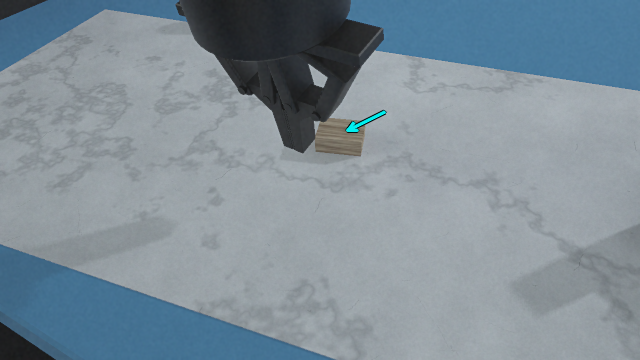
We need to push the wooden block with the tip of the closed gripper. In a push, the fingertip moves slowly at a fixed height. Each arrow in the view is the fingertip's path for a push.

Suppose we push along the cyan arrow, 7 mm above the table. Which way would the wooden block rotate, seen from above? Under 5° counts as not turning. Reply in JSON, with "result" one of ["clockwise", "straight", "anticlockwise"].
{"result": "clockwise"}

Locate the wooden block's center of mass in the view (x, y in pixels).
(340, 136)
